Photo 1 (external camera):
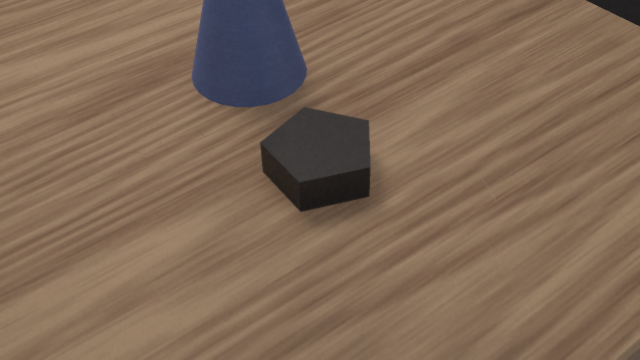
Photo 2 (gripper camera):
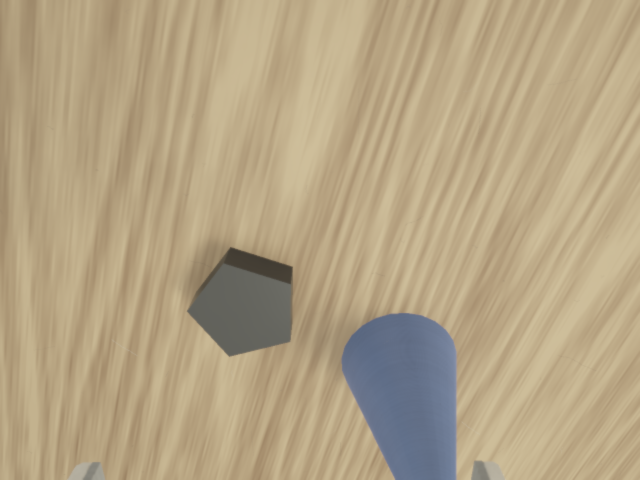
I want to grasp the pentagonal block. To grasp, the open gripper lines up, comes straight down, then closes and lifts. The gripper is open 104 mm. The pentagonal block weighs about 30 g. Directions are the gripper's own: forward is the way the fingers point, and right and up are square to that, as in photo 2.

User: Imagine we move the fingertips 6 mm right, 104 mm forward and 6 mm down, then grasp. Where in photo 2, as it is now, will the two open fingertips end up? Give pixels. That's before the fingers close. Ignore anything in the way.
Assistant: (207, 298) and (419, 297)

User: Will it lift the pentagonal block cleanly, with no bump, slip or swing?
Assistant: No.
